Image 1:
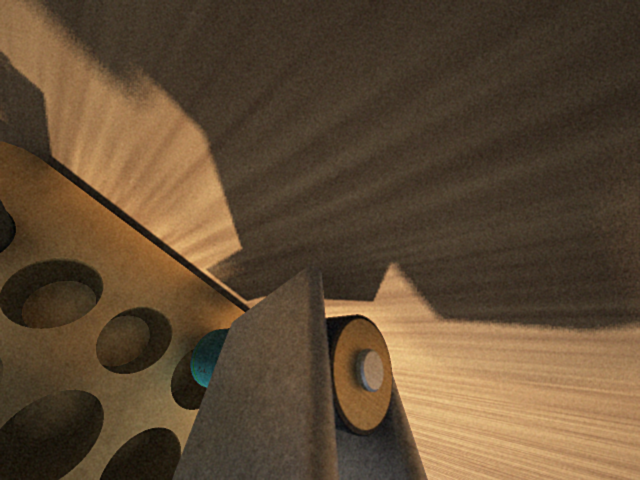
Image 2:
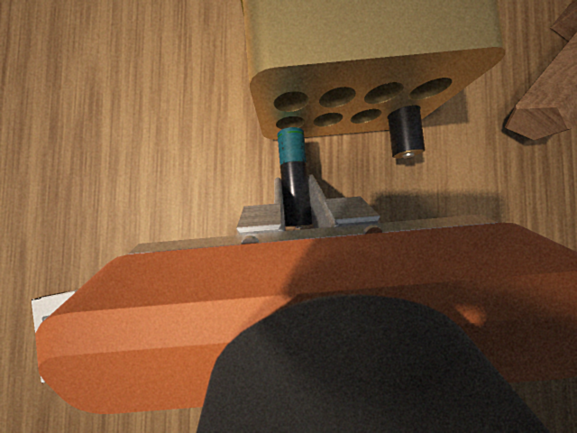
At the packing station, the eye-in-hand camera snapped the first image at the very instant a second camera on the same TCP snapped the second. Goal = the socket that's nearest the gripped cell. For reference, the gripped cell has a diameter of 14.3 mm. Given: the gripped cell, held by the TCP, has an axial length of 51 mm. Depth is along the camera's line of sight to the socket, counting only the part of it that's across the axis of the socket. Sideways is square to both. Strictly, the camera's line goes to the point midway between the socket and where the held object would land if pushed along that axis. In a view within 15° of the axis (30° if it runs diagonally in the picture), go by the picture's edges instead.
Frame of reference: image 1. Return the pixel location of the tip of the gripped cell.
[217, 356]
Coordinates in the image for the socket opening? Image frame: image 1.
[202, 375]
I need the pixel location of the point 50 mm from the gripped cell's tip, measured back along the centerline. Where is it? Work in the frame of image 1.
[366, 369]
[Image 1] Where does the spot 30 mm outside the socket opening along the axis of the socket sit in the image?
[260, 389]
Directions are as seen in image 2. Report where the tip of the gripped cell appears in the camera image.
[290, 132]
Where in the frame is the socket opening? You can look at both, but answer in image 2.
[290, 123]
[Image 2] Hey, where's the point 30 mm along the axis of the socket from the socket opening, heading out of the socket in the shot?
[295, 181]
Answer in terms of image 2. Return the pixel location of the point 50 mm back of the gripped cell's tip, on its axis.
[298, 225]
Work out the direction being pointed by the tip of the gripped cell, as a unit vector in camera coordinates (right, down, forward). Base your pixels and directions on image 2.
[-0.09, -0.99, 0.05]
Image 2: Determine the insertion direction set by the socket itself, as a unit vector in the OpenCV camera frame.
[-0.09, -0.99, 0.05]
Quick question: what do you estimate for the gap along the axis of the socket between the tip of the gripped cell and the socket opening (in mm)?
2.6 mm
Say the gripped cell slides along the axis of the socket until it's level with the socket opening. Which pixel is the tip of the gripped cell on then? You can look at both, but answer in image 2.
[290, 127]
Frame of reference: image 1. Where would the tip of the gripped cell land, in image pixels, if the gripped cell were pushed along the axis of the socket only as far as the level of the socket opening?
[213, 356]
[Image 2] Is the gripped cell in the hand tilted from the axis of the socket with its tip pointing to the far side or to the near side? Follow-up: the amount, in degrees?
0.0°
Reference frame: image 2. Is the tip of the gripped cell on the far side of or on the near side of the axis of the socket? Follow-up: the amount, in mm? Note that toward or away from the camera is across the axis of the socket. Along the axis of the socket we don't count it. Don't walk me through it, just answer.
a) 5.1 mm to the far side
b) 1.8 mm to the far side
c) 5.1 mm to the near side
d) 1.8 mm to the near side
a
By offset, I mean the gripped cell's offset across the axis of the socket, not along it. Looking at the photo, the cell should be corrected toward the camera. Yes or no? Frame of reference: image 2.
Yes
